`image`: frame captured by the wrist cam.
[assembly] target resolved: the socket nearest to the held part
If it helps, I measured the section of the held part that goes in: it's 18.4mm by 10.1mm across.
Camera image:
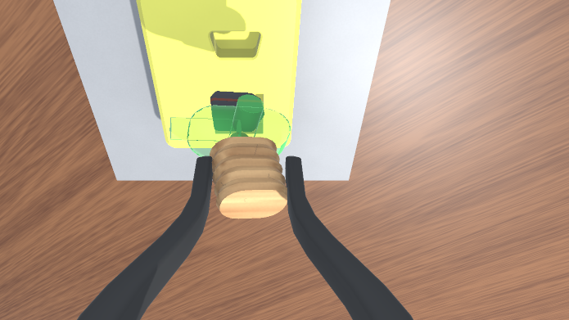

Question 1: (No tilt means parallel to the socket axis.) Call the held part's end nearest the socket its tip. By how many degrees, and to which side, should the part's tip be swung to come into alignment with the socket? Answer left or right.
10.7 degrees, right
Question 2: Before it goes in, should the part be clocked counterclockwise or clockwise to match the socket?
counterclockwise
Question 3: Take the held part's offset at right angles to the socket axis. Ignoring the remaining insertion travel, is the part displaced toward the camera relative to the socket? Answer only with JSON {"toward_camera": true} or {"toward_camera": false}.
{"toward_camera": false}
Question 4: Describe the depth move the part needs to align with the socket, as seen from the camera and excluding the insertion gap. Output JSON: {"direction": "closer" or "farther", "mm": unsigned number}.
{"direction": "closer", "mm": 10}
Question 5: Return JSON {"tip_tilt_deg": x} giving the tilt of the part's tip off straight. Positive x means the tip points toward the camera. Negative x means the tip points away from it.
{"tip_tilt_deg": 6.2}
